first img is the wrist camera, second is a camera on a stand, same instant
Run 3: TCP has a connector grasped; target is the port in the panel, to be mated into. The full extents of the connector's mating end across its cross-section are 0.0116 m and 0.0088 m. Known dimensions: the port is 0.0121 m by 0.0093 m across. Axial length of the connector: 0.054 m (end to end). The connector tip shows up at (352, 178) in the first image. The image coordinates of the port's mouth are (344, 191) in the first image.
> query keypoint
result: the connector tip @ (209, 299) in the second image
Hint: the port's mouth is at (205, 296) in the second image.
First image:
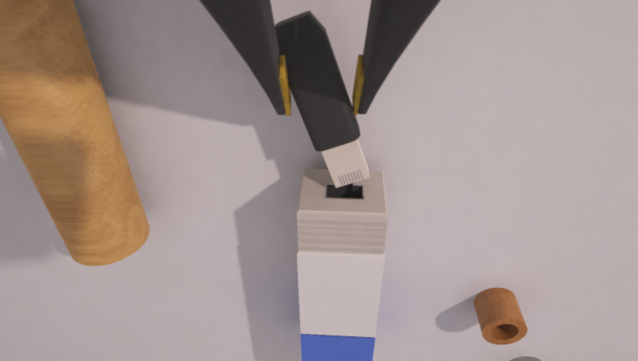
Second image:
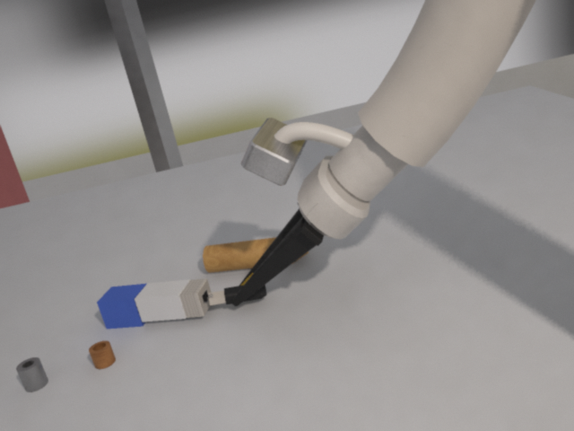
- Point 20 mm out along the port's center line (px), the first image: (346, 140)
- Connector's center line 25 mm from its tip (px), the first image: (327, 111)
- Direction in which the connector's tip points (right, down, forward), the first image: [0.34, 0.82, 0.46]
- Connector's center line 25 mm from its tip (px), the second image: (235, 294)
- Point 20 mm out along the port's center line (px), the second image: (225, 294)
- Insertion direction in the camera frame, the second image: [-0.95, 0.12, 0.27]
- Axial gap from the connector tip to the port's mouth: 4.2 mm
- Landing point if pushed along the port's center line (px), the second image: (204, 299)
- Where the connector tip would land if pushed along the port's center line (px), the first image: (351, 188)
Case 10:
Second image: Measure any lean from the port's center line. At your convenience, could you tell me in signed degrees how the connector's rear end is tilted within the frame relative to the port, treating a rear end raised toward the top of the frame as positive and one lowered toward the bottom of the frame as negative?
+4.6°
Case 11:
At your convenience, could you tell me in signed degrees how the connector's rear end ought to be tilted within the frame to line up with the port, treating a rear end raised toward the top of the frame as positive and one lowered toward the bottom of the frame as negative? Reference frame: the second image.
-4.6°
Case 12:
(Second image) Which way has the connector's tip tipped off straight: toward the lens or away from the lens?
Toward the lens, by 20.7°.
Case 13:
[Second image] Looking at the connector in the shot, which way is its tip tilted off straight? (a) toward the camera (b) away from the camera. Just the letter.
a
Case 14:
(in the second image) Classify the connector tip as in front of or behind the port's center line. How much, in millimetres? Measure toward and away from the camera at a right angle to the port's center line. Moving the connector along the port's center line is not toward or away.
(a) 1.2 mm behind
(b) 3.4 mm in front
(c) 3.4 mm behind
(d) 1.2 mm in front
d
